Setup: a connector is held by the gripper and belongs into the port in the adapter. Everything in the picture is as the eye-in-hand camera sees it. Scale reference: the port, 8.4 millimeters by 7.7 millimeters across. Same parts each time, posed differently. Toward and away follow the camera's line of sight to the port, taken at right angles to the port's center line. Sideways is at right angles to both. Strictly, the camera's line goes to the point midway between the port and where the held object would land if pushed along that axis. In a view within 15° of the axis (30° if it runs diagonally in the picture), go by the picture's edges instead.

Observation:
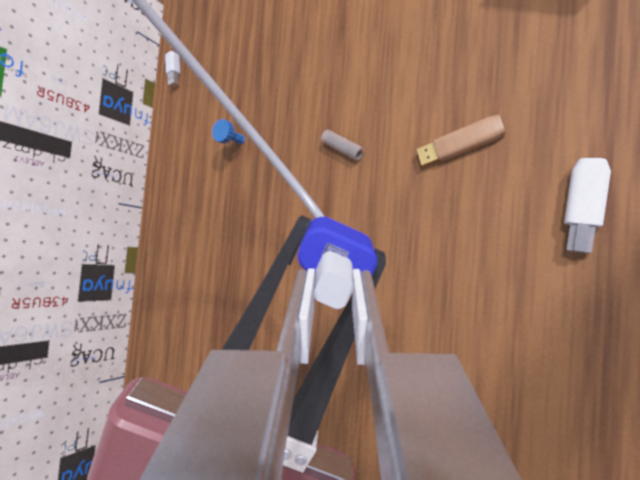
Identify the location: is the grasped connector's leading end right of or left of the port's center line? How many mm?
Right, 0.1 mm
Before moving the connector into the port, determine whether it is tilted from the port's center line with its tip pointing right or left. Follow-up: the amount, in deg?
0°
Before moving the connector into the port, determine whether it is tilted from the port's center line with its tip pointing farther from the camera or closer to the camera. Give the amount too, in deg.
0°

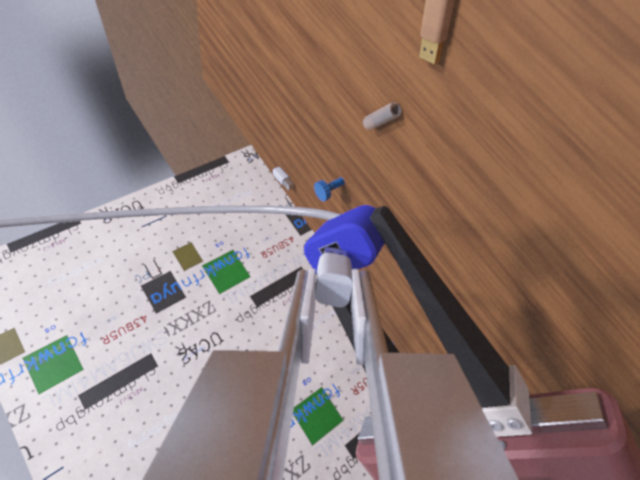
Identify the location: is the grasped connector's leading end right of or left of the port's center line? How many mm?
Right, 1.3 mm
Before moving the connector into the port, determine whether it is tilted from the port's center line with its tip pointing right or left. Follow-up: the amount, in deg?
Left, 11°
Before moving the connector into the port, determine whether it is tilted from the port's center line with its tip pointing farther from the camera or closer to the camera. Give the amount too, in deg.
Farther, 21°
